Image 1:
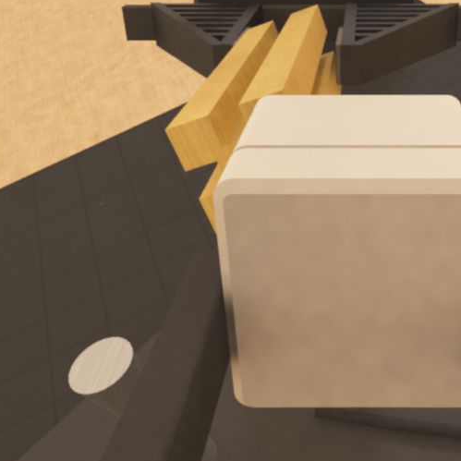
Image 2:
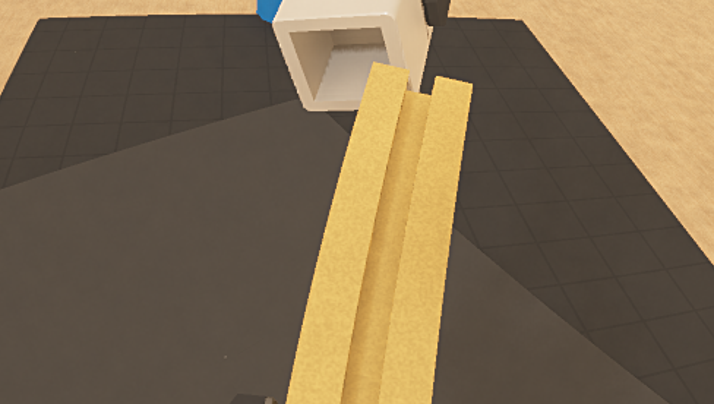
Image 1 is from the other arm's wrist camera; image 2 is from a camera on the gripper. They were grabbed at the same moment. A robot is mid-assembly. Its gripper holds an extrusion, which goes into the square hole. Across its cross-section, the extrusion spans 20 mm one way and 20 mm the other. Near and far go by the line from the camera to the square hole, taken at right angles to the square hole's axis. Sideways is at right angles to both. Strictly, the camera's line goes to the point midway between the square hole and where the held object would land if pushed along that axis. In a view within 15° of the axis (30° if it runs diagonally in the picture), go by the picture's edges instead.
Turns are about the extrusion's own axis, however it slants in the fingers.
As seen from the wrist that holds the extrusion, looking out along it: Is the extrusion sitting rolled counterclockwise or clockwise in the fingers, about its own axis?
Clockwise
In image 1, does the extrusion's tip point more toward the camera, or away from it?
Toward
